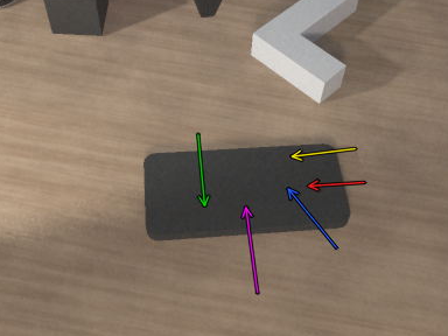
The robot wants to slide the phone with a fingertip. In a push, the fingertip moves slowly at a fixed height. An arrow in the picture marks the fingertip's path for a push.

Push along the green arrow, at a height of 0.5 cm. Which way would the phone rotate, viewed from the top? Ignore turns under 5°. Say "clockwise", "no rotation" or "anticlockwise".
anticlockwise
